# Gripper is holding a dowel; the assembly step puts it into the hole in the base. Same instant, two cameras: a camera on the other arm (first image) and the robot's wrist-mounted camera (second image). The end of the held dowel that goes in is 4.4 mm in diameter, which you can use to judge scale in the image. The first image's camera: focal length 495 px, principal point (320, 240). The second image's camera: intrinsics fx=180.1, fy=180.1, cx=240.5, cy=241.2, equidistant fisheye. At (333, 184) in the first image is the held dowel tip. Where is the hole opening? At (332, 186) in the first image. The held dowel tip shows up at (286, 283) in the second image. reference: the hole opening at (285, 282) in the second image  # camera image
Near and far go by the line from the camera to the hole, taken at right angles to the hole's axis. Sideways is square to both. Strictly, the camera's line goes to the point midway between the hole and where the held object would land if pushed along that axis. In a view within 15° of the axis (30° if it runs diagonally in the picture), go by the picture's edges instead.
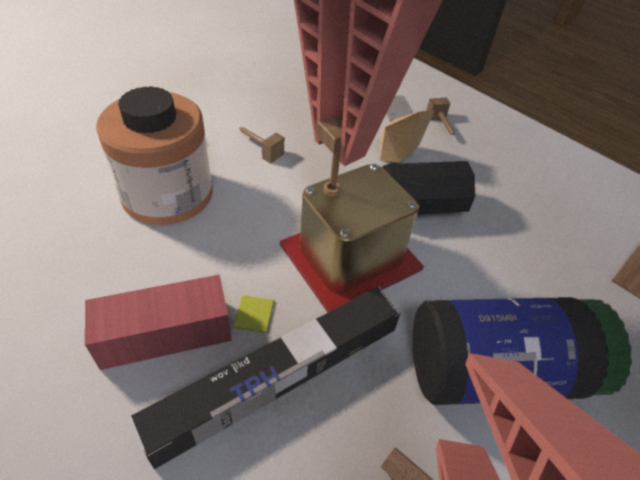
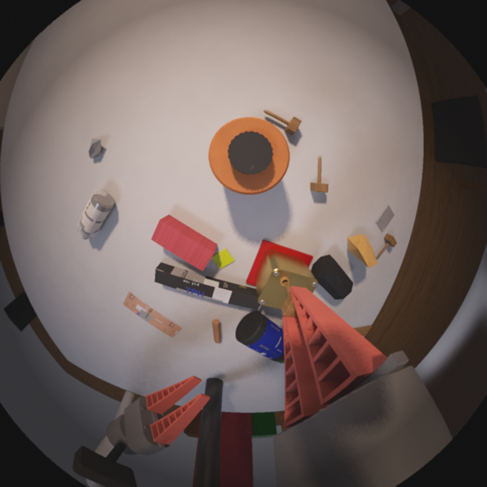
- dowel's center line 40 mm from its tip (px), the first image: (339, 127)
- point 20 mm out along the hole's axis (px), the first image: (335, 159)
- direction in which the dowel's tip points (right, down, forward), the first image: [-0.06, 0.65, 0.76]
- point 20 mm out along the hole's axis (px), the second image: (289, 294)
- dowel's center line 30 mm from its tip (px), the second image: (293, 301)
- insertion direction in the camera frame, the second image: [0.00, -0.34, 0.94]
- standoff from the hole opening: 1.2 mm
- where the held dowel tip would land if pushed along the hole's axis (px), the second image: (285, 282)
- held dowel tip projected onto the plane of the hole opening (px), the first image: (333, 186)

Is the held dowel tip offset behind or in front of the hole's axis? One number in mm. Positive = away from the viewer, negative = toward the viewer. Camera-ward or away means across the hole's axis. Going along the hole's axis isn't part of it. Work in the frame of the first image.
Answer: 0.6

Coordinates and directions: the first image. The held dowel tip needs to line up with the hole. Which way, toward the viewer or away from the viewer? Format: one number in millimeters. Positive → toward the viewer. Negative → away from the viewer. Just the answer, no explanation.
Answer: 0.6
